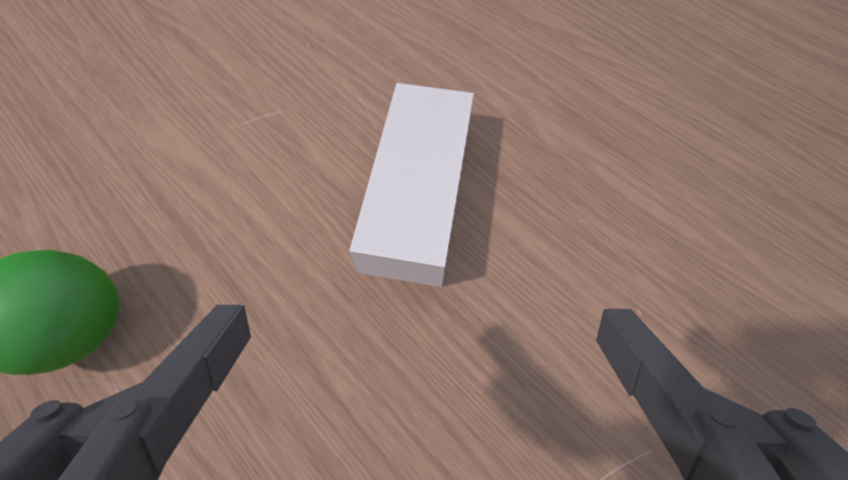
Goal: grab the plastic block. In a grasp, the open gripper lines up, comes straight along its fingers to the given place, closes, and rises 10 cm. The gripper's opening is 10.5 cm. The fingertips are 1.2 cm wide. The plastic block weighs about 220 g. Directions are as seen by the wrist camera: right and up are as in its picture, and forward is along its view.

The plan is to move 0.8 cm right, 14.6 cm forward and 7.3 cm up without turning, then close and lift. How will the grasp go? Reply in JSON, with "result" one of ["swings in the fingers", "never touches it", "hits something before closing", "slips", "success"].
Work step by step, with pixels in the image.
Open fingertips: (357, 167) and (514, 168)
Their height above the table: 1.9 cm
Way in: clear.
The fingers overlap it by 3.1 cm from their tips.
Width at the pads: 5.5 cm
Once gripped, the pads press on it about 5° from head-on.
Weight: about 220 g
Center of mass: (418, 179)
The pads can hold that.
Answer: {"result": "success"}
